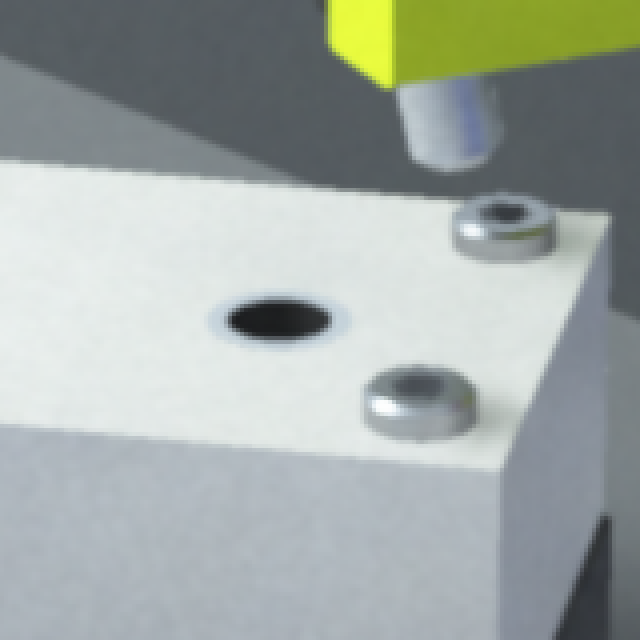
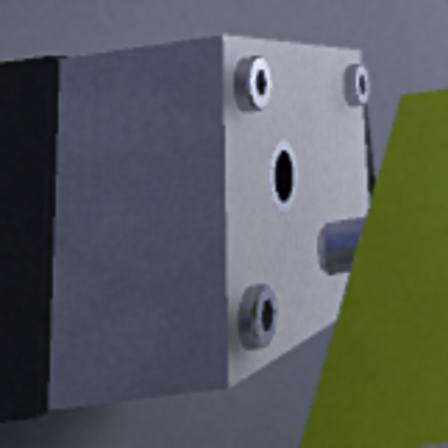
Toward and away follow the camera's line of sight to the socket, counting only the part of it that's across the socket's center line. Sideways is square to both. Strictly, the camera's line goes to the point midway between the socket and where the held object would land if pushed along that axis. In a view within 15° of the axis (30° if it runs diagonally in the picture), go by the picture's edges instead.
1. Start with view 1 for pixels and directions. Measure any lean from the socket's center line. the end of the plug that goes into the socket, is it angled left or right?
right
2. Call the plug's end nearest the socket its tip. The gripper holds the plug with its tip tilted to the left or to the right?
The tip is tilted to the right.
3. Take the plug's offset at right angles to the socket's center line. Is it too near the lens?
No
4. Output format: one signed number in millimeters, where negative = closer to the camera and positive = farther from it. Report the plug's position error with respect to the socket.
6.1
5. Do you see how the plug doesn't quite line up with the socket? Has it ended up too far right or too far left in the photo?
It's ended up too far right.
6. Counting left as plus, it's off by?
-10.4 mm
